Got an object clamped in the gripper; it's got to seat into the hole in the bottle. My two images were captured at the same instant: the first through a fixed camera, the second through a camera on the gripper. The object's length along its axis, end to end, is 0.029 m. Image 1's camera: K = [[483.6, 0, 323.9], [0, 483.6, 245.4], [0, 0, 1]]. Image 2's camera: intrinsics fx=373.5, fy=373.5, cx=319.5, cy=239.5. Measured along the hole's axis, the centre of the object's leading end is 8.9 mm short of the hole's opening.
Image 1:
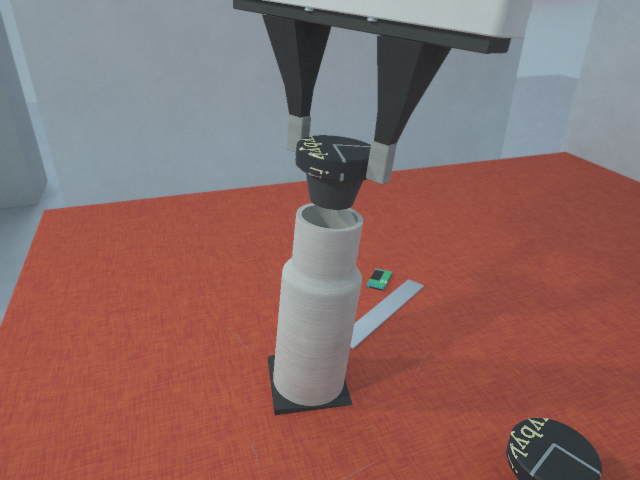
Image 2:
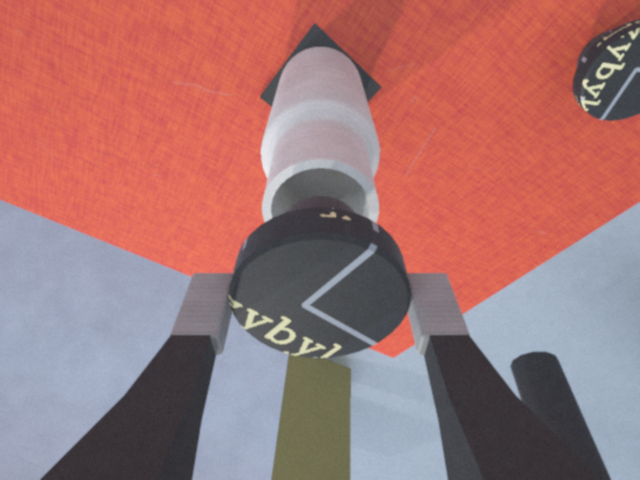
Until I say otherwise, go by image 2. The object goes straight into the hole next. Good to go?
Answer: Yes. It's lined up and straight, so push it straight in.
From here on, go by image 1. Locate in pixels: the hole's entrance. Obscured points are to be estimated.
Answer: [329, 216]
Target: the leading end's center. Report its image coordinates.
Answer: [331, 200]
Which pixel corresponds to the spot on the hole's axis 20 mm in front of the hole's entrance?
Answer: [334, 181]
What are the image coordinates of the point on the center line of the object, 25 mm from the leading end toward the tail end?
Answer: [337, 155]
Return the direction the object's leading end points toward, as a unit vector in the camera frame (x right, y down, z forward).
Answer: [-0.11, 0.88, 0.47]
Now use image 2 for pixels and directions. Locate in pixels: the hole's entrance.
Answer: [320, 212]
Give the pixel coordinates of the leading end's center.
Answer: [320, 230]
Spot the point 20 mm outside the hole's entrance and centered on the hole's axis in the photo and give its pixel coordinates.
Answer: [320, 255]
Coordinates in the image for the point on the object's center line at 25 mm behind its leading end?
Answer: [320, 293]
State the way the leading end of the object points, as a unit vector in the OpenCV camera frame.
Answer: [0.00, -0.63, 0.78]
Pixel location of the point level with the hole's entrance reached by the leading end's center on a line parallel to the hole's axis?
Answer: [320, 212]
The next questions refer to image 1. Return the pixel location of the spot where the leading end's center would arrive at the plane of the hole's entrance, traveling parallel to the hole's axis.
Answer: [329, 216]
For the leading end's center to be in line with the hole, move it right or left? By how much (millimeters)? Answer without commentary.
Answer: right, 0.2 mm
